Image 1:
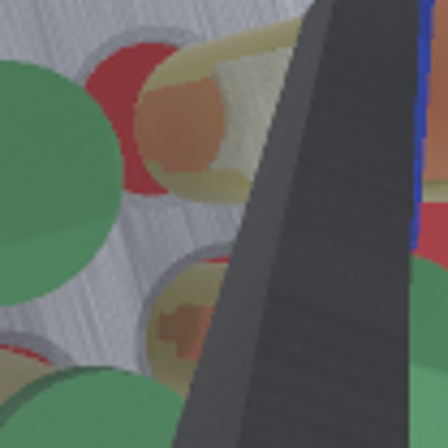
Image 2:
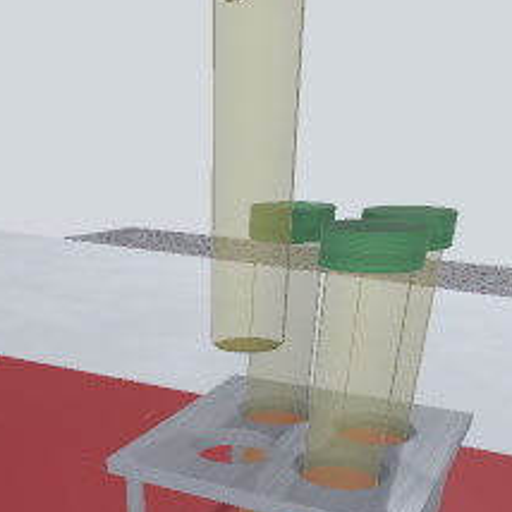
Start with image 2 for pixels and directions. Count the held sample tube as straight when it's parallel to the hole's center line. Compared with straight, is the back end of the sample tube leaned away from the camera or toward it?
Away from the camera
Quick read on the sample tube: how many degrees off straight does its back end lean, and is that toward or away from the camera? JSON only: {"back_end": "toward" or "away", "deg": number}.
{"back_end": "away", "deg": 2}
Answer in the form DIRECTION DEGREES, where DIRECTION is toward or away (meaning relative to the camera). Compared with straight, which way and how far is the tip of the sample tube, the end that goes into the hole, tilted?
toward 2
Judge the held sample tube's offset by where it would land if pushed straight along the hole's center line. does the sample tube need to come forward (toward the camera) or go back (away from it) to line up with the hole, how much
forward, 1 mm
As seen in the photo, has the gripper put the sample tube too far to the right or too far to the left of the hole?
It has put it too far to the right.
